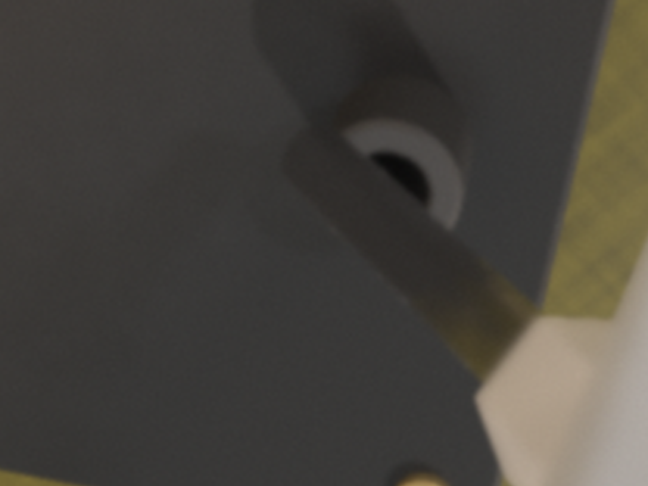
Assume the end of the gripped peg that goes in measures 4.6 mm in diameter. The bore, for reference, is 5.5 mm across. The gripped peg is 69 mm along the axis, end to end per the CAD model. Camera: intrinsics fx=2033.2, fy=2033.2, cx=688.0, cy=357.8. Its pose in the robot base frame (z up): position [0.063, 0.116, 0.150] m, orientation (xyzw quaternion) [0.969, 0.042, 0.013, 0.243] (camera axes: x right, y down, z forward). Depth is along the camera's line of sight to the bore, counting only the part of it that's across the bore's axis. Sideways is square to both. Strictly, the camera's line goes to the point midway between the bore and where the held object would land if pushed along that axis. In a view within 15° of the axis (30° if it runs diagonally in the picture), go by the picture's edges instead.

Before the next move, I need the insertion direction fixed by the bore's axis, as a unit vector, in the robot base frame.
[0.00, 0.00, -1.00]

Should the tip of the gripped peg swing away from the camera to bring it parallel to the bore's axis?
no

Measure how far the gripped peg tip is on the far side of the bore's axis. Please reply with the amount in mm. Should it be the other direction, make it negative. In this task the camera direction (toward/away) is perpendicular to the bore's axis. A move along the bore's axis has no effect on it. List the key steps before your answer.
Tip at (316, 159), bore at (387, 192)
Gap along the axis ≈ 2.9 mm
Pushed straight in, it lands at (323, 142)
Its miss has a component of 25.1 px towards the camera
Scale that way ≈ 14.02 px/mm
Offset = 25.1 / 14.02 = 1.8 mm
Answer: -1.8

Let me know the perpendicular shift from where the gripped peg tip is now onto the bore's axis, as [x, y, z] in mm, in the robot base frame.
[4.2, -3.2, 0.0]

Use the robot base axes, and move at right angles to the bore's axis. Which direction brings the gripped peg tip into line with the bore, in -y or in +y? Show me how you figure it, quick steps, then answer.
Move right ≈ 4.9 mm, along [0.96, -0.30, 0.00]
Move away from the camera ≈ 1.8 mm, along [-0.30, -0.96, 0.00]
y: 4.9 × -0.3 + 1.8 × -0.96 = -3.2 mm
Answer: -y

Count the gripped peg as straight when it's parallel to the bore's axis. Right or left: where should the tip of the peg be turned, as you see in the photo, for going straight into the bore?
right

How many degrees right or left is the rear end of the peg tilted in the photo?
23° right.
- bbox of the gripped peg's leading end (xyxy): [280, 124, 350, 194]
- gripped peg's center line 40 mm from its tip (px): (572, 404)
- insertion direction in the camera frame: [0.00, -0.47, 0.88]
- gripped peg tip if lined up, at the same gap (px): (381, 210)
